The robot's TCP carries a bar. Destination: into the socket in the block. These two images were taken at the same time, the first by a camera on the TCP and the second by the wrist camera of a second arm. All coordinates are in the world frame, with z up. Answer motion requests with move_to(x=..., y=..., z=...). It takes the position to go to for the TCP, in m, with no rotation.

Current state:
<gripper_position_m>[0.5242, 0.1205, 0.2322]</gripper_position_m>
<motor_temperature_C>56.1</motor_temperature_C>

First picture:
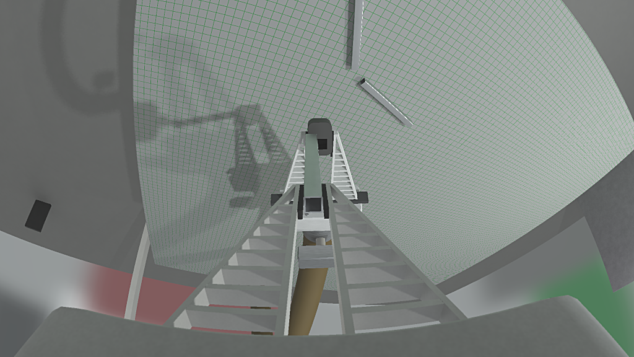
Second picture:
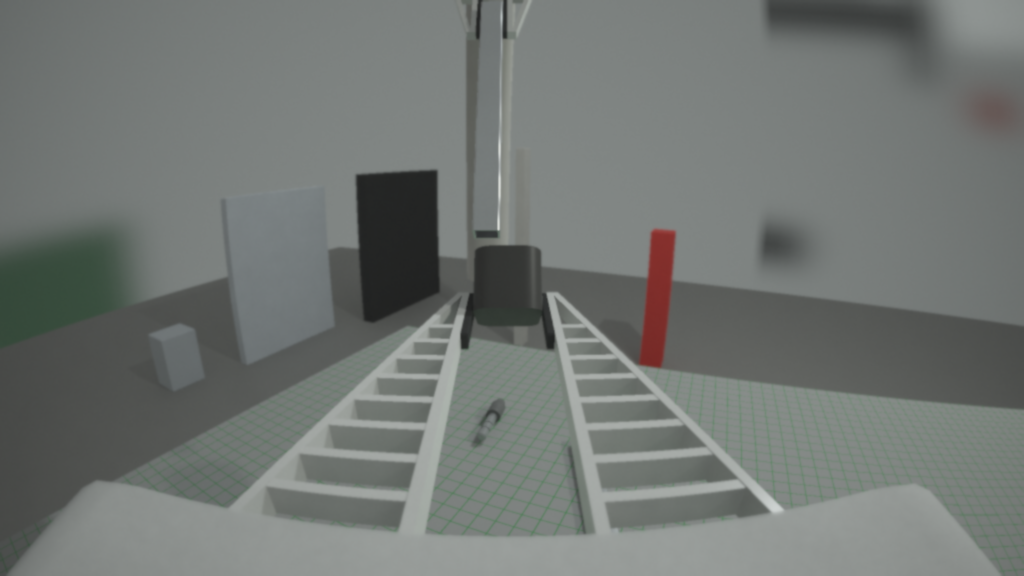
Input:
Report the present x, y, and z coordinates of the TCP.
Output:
[0.5242, 0.1205, 0.2322]
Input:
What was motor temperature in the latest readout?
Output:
56.1 C
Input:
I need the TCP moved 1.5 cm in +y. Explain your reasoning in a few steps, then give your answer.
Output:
Now at [0.5242, 0.1205, 0.2322]
Move by [0.0000, 0.0150, 0.0000]
x: 0.5242 + 0.0000 = 0.5242
y: 0.1205 + 0.0150 = 0.1355
z: 0.2322 + 0.0000 = 0.2322
Final answer: move_to(x=0.5242, y=0.1355, z=0.2322)
